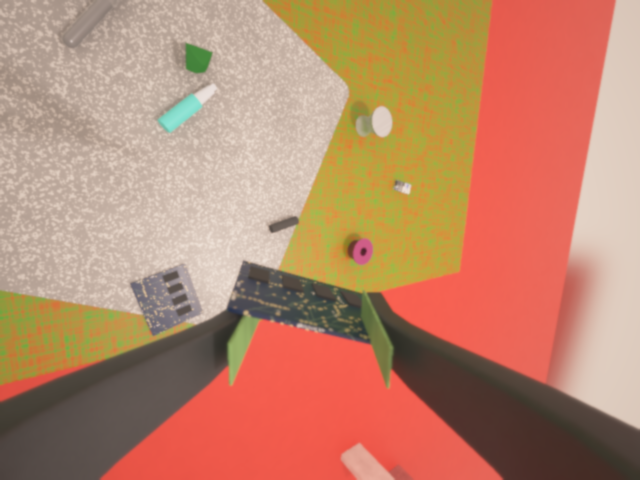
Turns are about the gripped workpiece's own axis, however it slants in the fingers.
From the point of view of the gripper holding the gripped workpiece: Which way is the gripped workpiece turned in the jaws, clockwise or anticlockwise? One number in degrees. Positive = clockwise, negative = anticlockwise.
17
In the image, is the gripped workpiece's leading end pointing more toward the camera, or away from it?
Away
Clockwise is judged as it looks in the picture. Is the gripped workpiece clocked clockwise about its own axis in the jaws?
Yes
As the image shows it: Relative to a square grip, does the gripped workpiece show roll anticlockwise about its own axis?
No
